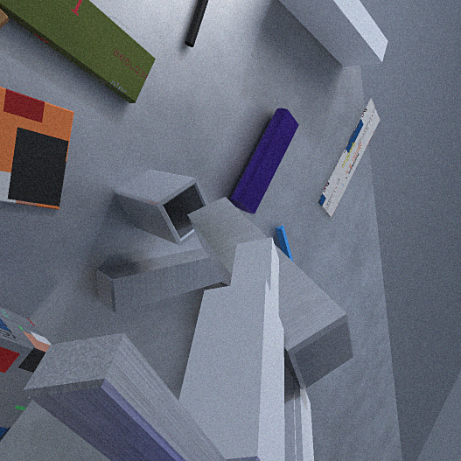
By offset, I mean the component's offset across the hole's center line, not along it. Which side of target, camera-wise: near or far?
Far.
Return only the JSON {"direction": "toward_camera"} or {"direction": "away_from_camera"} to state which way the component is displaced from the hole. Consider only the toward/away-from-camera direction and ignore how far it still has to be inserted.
{"direction": "away_from_camera"}
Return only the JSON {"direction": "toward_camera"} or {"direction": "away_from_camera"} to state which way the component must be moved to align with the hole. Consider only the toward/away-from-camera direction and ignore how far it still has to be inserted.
{"direction": "toward_camera"}
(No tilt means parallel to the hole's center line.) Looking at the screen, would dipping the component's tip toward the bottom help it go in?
Yes
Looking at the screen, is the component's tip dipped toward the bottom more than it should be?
No
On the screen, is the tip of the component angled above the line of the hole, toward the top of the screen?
Yes
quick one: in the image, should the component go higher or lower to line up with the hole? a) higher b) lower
a
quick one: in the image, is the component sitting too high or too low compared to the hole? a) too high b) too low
b
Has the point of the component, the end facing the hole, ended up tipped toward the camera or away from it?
Away from it
